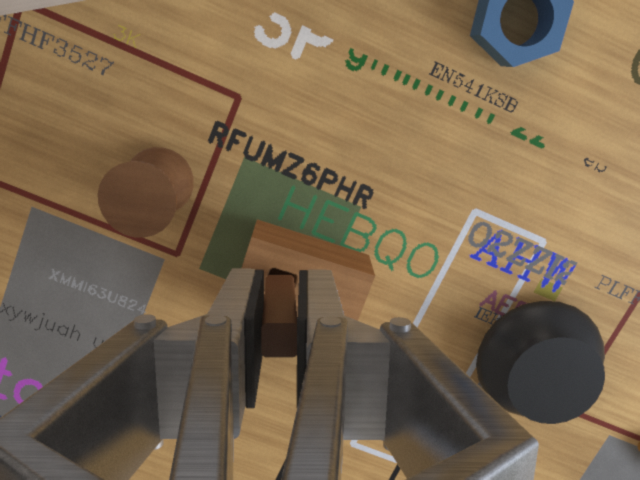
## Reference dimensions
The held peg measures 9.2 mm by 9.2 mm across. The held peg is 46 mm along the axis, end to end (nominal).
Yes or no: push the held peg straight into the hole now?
No. Swing the held peg's back end 2.0° to the left and 5.5° further from the camera, pivoting on its tip. Twist it 17.5° clockwise, as seen from its back end. Then slide it straight in.
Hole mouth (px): (280, 284)
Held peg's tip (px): (279, 288)
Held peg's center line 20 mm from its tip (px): (279, 307)
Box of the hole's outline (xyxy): [262, 267, 298, 300]
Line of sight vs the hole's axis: 21.3°
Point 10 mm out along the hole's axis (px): (278, 295)
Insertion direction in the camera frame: [-0.02, -0.29, 0.96]
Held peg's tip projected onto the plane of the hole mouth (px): (280, 283)
